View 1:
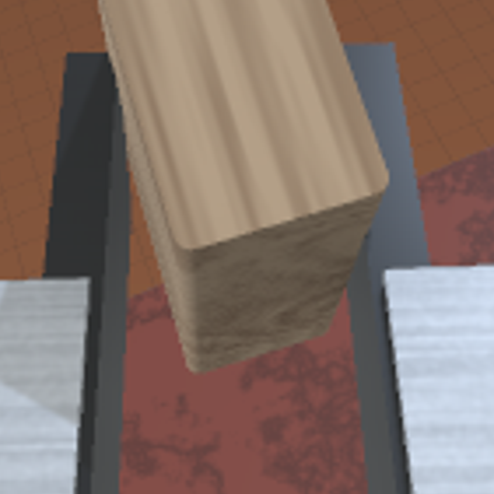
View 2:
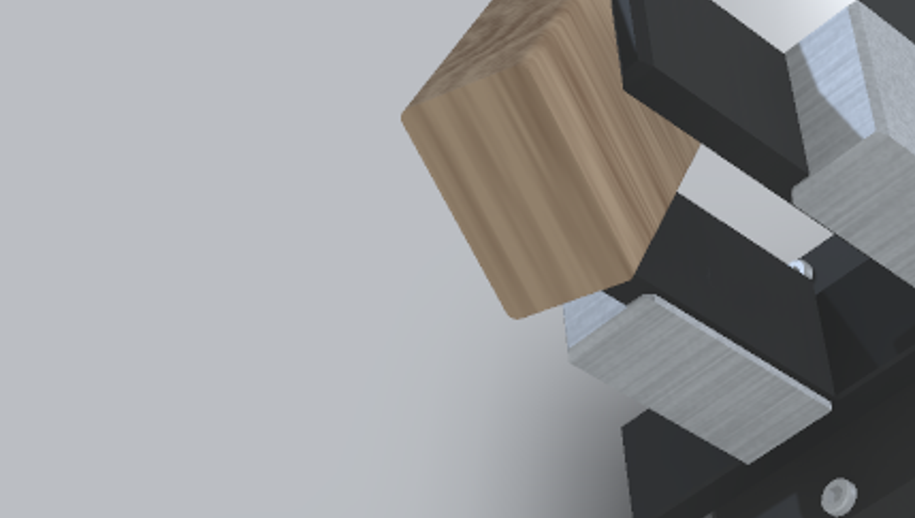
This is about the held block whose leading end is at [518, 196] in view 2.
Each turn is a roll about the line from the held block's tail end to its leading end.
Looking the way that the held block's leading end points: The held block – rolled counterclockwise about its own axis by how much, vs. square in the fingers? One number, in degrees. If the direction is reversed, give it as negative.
15
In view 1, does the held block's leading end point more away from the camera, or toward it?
away
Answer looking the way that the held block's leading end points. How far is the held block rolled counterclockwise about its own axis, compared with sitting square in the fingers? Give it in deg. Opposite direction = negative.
15
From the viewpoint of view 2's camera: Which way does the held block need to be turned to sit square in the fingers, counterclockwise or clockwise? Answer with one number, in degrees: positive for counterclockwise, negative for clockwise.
15
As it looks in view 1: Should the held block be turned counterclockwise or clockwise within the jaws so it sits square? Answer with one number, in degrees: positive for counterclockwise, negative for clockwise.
-15
